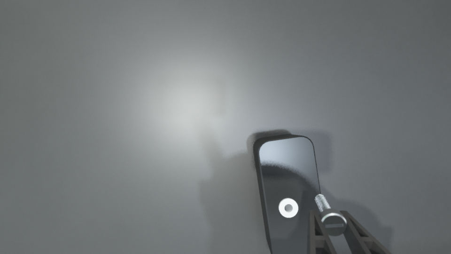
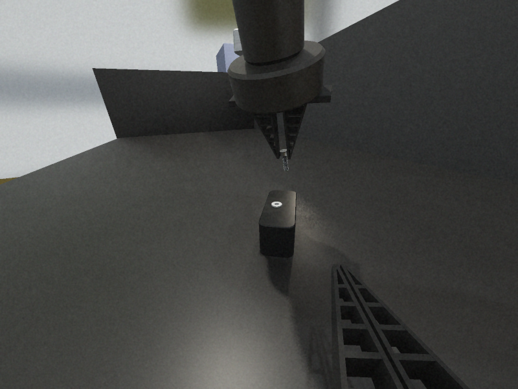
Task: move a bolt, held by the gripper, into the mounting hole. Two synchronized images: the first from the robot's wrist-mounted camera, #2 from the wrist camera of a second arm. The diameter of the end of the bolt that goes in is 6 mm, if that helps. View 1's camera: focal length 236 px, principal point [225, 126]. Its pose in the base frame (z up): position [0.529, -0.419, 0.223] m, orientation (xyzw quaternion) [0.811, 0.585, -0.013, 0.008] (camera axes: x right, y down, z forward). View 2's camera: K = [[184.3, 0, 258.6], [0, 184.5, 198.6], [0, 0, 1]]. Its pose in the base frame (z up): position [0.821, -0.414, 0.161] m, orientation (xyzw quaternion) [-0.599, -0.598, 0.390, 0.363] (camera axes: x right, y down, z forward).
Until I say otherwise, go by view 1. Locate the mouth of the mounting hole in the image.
[288, 208]
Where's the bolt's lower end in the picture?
[320, 198]
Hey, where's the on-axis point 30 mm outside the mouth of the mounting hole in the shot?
[300, 224]
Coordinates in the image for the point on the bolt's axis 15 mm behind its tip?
[327, 212]
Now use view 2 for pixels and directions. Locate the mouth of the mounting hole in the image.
[276, 203]
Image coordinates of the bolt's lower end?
[286, 170]
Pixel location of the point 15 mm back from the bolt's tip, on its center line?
[284, 159]
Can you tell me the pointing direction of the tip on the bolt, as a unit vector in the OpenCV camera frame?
[0.21, 0.83, 0.51]
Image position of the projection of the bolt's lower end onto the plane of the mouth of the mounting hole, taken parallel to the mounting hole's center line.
[285, 198]
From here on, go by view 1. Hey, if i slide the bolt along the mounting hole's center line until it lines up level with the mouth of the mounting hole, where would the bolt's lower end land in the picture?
[299, 181]
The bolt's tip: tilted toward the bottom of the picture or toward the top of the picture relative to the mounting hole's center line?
up
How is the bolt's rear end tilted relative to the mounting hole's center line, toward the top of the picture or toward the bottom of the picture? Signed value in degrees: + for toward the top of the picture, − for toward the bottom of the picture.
-9
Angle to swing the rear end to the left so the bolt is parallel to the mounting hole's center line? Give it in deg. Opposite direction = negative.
-7
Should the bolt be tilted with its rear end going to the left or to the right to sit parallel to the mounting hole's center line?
right
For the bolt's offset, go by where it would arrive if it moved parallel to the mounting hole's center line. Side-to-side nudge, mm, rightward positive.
-7.9 mm
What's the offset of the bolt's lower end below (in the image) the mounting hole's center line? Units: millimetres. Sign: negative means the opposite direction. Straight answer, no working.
-19.6
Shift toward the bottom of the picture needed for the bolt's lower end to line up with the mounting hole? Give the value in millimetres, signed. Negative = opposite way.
+19.6
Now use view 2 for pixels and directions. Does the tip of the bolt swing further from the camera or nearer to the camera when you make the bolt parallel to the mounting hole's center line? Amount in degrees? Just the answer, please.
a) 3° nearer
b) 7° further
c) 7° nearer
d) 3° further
c
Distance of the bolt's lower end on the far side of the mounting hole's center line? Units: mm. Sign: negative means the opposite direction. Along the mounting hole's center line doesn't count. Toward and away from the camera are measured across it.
+17.4
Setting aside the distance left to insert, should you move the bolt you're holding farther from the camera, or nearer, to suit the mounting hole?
Nearer
